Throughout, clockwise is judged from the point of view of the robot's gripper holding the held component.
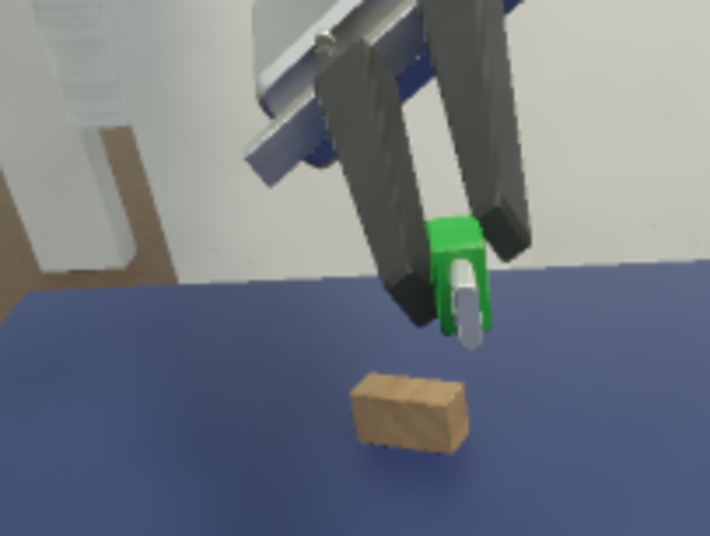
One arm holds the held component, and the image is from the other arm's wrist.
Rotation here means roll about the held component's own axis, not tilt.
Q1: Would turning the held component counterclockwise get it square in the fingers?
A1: no
